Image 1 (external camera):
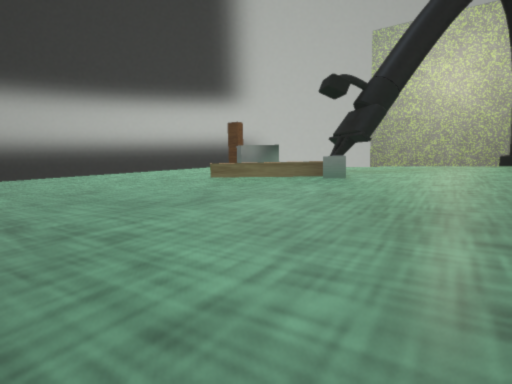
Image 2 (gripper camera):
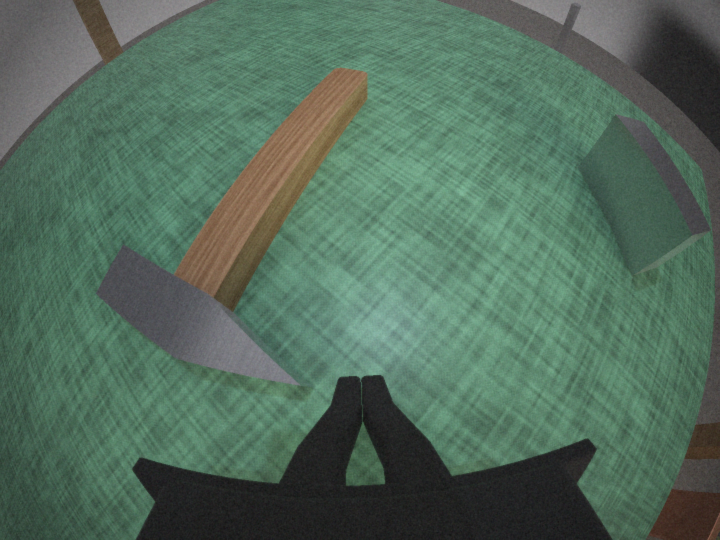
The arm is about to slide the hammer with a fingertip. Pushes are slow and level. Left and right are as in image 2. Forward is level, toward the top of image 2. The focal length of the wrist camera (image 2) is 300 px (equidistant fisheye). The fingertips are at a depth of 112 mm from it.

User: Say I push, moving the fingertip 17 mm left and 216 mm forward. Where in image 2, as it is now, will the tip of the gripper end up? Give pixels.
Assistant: (338, 73)

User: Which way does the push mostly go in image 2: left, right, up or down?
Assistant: up

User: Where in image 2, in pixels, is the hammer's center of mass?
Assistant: (189, 298)

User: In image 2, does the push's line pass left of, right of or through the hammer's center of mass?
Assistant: Right of it

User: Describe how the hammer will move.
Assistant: It slides, and turns counterclockwise by about 10° (seen from above).

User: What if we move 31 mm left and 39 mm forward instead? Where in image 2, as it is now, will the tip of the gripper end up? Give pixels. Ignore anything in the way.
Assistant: (288, 293)

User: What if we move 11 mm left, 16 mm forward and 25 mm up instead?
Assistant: (326, 337)
